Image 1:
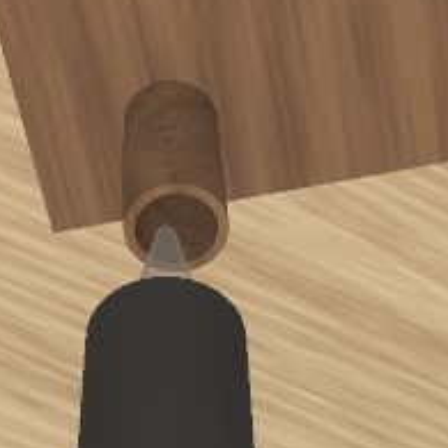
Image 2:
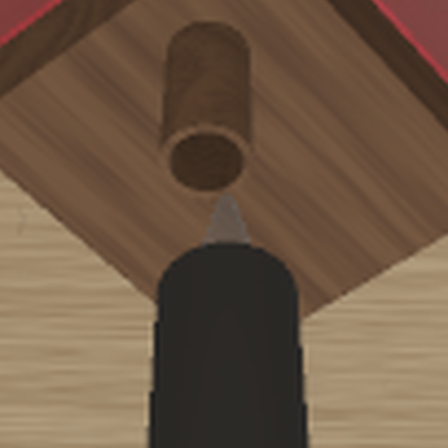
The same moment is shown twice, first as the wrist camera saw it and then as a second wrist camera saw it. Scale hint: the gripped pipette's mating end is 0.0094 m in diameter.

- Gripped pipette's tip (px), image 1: [166, 231]
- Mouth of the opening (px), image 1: [176, 228]
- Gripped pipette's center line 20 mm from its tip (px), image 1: [166, 346]
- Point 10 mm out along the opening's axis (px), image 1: [179, 278]
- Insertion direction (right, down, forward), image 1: [-0.02, -0.45, 0.89]
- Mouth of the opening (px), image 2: [206, 162]
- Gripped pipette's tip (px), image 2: [226, 199]
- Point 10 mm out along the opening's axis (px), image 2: [205, 210]
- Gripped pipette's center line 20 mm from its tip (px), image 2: [227, 302]
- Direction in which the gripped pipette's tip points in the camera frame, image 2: [0.00, -0.48, 0.88]
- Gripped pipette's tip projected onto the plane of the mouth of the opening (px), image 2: [226, 174]
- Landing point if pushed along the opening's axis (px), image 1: [164, 206]
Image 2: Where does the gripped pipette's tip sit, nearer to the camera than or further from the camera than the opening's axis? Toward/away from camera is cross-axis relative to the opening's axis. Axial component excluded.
Further
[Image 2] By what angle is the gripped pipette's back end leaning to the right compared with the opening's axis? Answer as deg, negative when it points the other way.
0
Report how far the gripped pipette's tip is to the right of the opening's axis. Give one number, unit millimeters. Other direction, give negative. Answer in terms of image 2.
3
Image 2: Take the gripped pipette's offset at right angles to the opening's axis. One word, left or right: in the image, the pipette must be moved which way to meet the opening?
left
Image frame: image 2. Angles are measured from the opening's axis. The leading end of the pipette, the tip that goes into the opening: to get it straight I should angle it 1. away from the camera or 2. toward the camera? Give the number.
2
